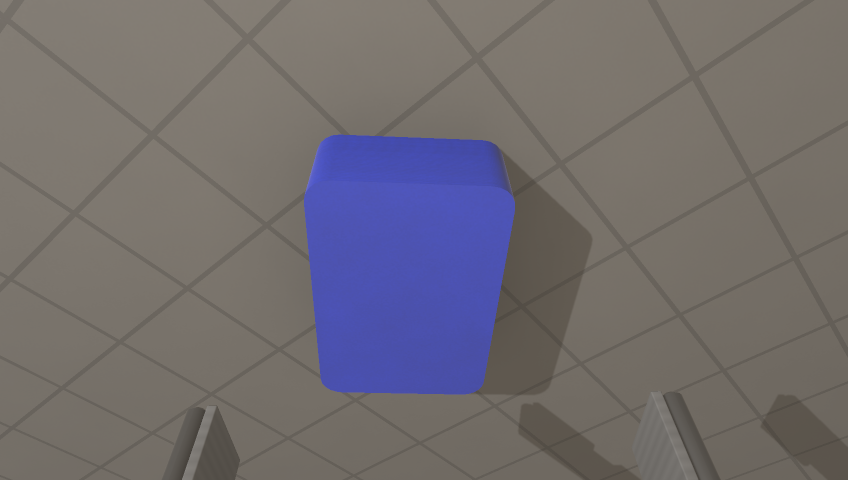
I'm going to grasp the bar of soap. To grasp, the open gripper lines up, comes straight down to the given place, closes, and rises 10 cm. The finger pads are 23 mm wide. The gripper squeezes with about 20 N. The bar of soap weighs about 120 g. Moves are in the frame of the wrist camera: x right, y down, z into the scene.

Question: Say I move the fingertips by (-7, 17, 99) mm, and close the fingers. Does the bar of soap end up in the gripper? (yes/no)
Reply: no
